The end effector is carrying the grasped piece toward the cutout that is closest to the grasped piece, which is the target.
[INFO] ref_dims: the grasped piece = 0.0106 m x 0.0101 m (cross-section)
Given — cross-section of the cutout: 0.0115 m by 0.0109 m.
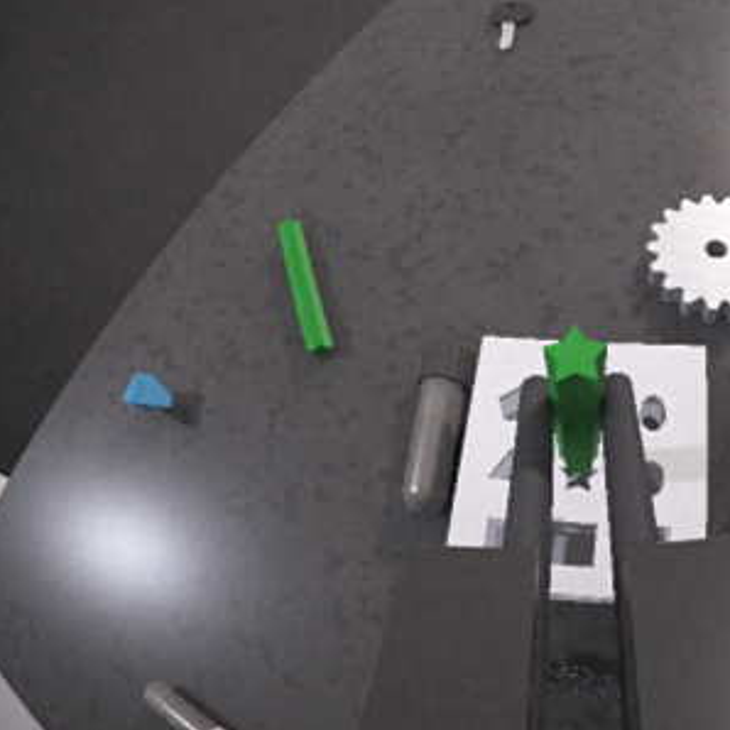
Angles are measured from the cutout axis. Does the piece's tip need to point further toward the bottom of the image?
Yes

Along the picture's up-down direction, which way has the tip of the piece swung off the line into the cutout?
Upward

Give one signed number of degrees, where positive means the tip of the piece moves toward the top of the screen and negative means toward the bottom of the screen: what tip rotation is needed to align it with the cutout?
-2.1

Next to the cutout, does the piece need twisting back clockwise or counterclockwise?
clockwise

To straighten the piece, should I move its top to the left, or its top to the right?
Top to the left

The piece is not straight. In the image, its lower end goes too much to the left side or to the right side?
left
